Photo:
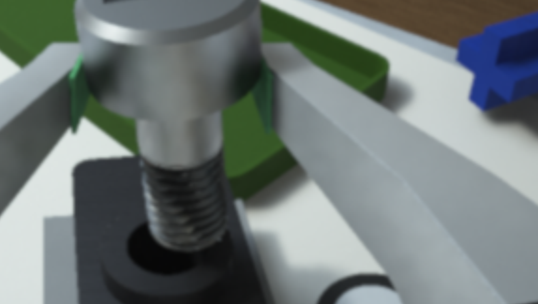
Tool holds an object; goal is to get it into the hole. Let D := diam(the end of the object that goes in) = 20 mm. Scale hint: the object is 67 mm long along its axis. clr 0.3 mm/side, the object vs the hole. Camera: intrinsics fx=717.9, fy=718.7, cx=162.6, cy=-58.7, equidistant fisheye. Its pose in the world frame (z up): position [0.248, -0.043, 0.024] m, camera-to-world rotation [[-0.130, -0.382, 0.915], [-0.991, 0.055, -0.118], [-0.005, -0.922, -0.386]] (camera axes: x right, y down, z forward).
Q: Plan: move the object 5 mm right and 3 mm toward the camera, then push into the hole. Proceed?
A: No. That move goes the wrong way. Swing the object's rear end 4.8° right, pivoting on its bottom. Move the object 5 mm left and 3 mm toward the camera. Then slide it straight in.

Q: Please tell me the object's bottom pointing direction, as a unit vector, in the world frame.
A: [-0.01, -0.08, -1.00]

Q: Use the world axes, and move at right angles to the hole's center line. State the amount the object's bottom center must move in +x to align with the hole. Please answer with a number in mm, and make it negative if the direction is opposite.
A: -2

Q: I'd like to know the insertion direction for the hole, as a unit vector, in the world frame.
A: [0.00, 0.00, -1.00]
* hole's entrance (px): [166, 245]
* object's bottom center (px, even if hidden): [189, 225]
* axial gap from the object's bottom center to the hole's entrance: 4 mm
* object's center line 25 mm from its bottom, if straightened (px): [190, 150]
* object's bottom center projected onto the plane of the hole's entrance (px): [188, 236]
